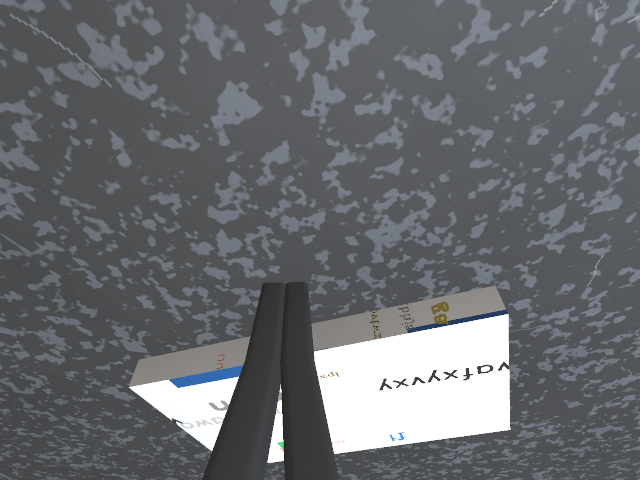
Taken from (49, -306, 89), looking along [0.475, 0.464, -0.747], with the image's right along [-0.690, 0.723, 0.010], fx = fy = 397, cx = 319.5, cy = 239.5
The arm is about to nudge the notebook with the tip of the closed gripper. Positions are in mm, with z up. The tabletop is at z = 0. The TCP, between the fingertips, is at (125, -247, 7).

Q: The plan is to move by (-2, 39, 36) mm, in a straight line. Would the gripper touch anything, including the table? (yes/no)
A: no

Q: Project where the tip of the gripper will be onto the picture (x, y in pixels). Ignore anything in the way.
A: (386, 446)
